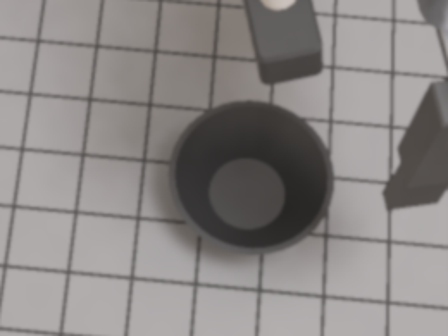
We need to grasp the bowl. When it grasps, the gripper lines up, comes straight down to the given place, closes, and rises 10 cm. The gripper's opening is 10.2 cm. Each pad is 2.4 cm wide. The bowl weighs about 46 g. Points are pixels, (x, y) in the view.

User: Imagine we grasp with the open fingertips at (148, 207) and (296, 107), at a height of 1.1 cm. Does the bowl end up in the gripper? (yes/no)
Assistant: yes
